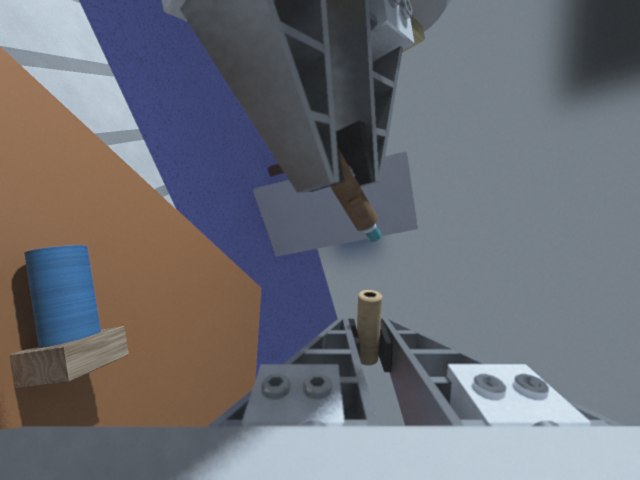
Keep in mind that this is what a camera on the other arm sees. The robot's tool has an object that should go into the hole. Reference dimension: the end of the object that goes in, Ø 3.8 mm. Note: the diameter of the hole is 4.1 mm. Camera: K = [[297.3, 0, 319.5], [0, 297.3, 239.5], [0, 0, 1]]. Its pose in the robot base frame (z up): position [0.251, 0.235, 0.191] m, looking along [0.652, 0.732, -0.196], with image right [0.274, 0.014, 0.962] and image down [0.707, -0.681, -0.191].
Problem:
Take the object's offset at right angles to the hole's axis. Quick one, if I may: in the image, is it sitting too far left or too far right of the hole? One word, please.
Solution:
right
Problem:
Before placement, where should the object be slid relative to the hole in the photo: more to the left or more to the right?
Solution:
It should be slid more to the left.
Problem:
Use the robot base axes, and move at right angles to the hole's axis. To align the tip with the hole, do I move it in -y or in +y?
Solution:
+y
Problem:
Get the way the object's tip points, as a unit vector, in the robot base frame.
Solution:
[0.94, -0.20, 0.28]
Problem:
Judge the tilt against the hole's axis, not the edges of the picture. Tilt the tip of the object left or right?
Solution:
Left
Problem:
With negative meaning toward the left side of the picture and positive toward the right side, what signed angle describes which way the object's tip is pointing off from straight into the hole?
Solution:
+29°
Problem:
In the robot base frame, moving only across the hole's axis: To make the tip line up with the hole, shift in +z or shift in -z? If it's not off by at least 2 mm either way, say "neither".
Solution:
neither
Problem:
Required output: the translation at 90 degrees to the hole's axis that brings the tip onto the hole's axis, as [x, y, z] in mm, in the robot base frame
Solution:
[1.5, 3.1, -0.6]
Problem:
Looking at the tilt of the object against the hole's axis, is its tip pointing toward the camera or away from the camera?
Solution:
away
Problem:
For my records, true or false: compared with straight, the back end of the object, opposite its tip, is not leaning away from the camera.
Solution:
True
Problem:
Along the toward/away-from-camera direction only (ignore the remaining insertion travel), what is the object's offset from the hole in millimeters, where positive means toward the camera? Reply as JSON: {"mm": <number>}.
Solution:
{"mm": 3}
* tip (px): [375, 237]
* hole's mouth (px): [370, 294]
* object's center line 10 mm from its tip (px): [359, 210]
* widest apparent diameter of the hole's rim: 13 px
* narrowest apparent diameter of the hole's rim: 6 px
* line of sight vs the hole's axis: 64°
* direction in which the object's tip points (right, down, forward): [0.52, 0.75, 0.41]
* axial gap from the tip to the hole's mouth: 20 mm
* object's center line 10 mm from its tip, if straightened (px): [377, 203]
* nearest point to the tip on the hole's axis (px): [373, 234]
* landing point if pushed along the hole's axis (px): [372, 299]
